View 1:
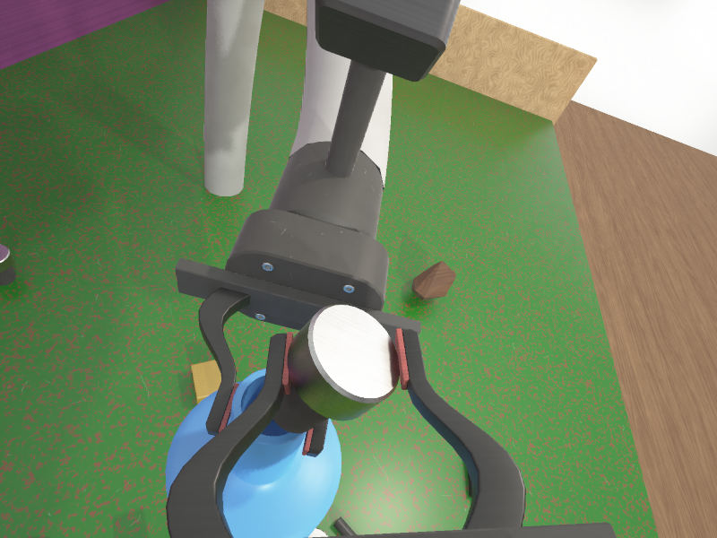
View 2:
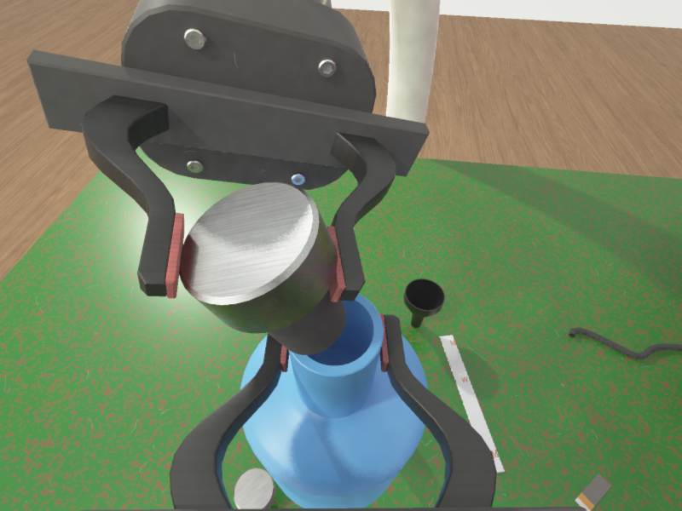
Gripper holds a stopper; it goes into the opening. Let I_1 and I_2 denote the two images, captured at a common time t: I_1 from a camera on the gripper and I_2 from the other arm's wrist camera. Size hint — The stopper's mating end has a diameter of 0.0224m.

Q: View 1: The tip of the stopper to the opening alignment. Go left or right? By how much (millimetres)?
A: Left, 6.6 mm
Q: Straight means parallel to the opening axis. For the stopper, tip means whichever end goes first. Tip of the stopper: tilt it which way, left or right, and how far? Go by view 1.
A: 17° to the right
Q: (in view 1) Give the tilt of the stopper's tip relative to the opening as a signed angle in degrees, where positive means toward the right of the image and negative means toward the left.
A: -17°
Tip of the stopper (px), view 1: (294, 403)
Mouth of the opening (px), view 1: (274, 403)
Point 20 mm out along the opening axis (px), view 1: (283, 374)
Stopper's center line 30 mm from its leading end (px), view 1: (340, 363)
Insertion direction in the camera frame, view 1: [-0.28, 0.69, 0.67]
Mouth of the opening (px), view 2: (334, 328)
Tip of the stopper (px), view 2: (311, 320)
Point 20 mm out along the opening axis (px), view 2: (334, 290)
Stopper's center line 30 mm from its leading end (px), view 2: (265, 261)
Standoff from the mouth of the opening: 3.8 mm
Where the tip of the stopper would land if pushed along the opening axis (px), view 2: (312, 327)
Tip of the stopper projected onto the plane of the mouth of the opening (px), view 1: (292, 408)
